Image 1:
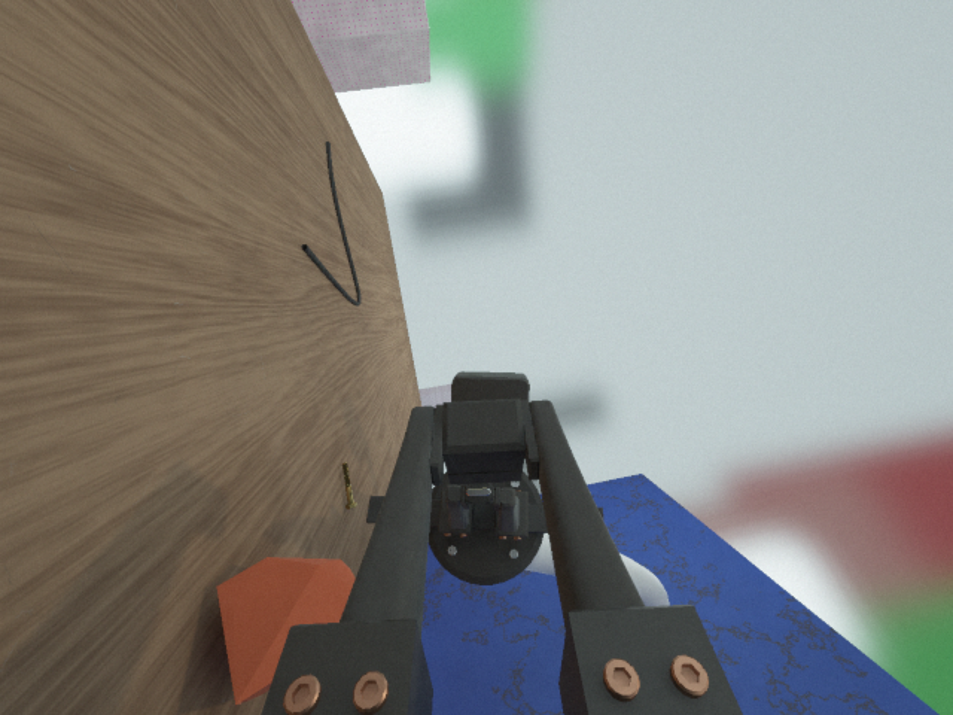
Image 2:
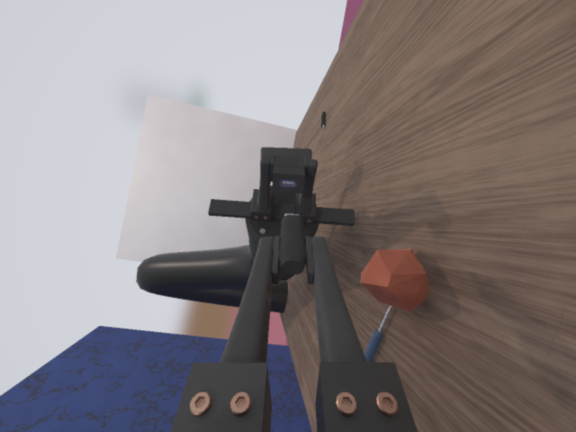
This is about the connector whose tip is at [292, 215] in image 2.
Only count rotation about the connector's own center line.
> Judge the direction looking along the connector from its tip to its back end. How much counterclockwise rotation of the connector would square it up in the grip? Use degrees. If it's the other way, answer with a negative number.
-4

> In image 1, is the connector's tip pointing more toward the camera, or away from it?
toward
